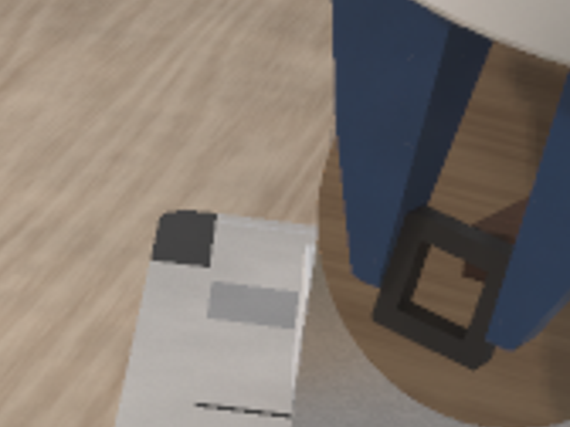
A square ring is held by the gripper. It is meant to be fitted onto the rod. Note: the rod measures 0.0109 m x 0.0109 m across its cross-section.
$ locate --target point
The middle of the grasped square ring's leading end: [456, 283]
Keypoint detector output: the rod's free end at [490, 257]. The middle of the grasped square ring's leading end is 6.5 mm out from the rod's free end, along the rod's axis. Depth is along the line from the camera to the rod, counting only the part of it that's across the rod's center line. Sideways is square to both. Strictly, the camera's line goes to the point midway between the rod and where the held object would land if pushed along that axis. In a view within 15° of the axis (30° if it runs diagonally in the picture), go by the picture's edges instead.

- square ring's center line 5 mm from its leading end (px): [446, 288]
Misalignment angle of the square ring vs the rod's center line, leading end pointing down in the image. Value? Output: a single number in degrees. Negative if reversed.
0
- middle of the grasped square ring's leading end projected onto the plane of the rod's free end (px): [468, 276]
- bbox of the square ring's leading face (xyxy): [384, 202, 530, 364]
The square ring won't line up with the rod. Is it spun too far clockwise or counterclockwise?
It's spun 11° too far clockwise.
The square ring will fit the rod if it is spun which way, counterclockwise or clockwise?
counterclockwise
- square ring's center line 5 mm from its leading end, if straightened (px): [446, 288]
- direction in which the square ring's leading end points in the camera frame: [0.43, -0.30, 0.85]
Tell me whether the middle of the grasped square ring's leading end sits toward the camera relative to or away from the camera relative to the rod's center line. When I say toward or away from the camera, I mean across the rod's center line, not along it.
away
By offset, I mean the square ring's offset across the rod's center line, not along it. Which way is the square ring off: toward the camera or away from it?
Away from the camera, 6 mm.
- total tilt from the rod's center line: 0 deg
